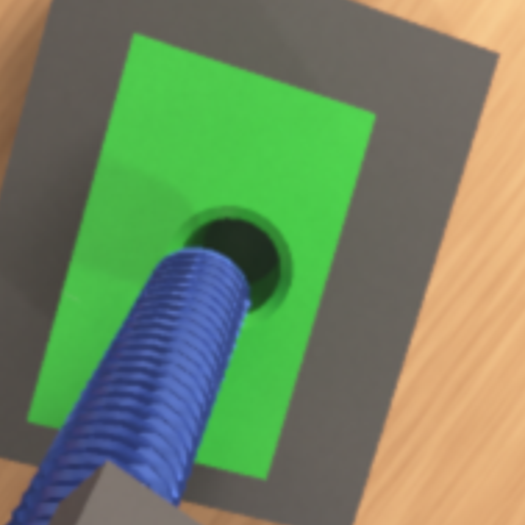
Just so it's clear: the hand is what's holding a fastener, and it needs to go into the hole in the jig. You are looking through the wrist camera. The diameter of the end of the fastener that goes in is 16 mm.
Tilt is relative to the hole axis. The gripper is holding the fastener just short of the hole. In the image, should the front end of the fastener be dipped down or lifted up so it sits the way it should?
down
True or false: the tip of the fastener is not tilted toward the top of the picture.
False
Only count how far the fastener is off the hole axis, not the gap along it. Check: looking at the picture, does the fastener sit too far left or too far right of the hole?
Too far left
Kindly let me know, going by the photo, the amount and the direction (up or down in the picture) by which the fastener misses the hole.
Down, 2.4 mm
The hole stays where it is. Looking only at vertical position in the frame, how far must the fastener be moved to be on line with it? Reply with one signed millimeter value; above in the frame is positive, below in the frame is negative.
+2.4 mm
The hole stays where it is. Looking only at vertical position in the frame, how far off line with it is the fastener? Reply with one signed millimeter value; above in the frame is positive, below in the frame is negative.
-2.4 mm
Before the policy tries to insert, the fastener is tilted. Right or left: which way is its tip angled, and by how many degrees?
Right, 9 degrees
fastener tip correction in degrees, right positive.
-9
